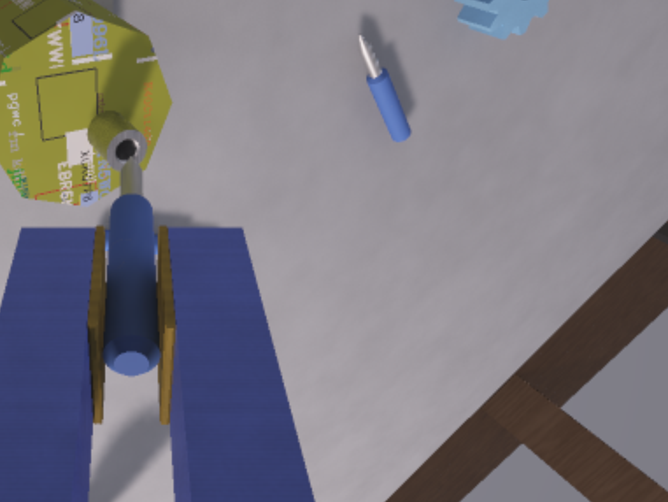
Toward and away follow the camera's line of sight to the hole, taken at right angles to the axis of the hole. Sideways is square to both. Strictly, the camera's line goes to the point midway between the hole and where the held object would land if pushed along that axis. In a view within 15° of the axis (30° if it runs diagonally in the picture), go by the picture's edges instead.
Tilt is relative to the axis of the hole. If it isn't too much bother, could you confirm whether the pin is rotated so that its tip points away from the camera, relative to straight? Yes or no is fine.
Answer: Yes

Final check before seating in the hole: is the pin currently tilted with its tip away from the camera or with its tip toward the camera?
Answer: It is tilted with its tip 17.4° away from the camera.

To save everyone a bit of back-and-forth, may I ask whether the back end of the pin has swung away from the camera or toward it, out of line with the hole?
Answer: Toward

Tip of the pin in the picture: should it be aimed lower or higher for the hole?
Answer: lower

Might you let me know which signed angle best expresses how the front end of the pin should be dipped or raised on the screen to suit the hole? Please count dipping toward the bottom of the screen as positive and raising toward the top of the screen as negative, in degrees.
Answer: +18.6°

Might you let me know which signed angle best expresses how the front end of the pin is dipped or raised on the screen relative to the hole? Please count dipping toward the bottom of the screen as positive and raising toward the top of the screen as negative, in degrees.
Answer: -18.6°
